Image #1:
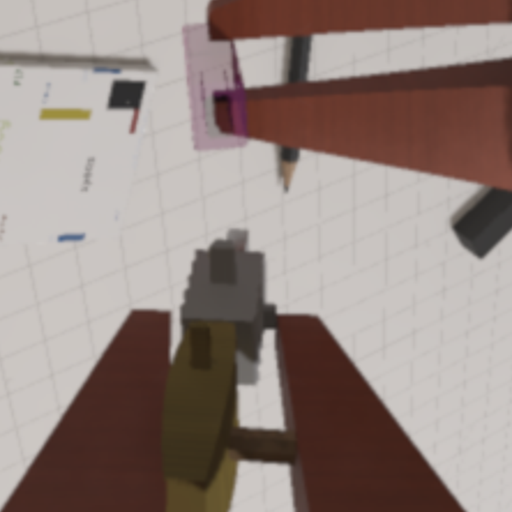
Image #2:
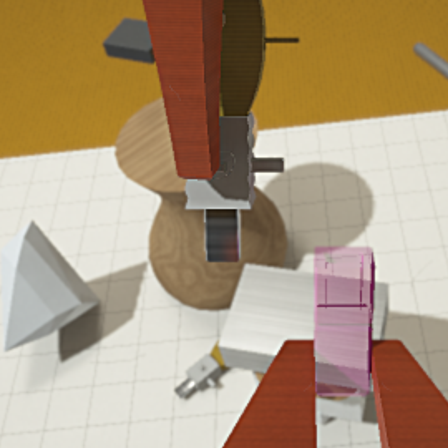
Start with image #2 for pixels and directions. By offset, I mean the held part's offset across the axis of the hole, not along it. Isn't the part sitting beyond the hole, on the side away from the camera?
No

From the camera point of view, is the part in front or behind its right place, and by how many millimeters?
In front, 0.8 mm

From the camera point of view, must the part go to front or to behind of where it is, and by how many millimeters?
To behind, 0.8 mm

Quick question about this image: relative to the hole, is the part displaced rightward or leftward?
It's displaced leftward.

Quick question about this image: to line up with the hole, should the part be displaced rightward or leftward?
It should be displaced rightward.

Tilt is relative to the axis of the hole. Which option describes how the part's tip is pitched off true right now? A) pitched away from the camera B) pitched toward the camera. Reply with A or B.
B

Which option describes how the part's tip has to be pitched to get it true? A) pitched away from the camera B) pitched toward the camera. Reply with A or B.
A

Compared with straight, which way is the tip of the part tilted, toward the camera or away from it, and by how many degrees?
Toward the camera, 11.1°
